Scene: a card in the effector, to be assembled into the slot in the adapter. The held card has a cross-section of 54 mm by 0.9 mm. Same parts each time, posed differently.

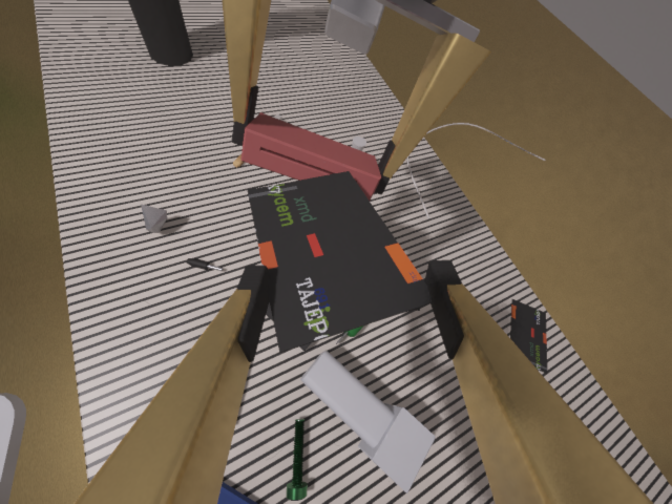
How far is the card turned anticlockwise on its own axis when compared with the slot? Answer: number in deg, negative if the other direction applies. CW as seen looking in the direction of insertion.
22

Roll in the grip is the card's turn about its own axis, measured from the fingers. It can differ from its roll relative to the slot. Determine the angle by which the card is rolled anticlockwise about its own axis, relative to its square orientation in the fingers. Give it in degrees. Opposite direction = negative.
-3

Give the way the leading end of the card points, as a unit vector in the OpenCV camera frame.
[-0.33, -0.71, 0.62]

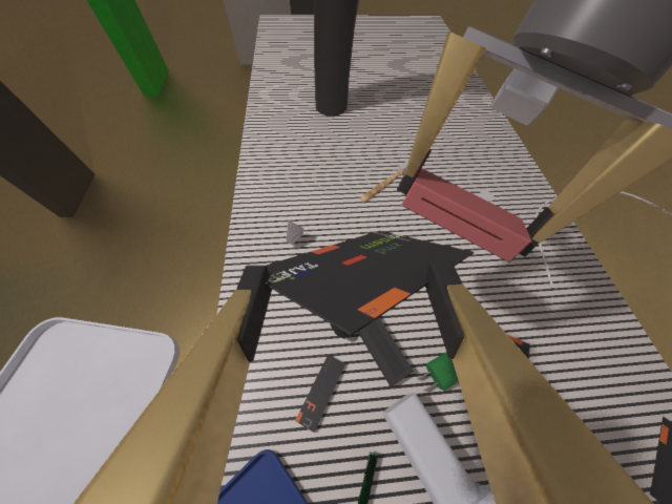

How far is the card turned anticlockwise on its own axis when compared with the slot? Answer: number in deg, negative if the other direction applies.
28

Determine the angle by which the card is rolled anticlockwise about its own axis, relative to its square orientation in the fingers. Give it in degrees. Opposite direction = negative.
-3

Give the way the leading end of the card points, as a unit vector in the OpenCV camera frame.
[0.70, -0.24, 0.67]

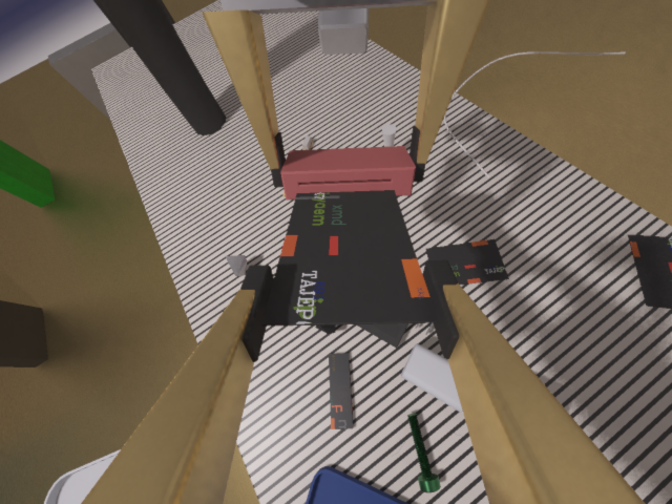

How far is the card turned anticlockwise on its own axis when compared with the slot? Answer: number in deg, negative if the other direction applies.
0

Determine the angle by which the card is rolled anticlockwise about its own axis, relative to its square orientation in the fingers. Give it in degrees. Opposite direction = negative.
0

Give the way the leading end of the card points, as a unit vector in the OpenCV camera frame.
[0.01, -0.65, 0.76]
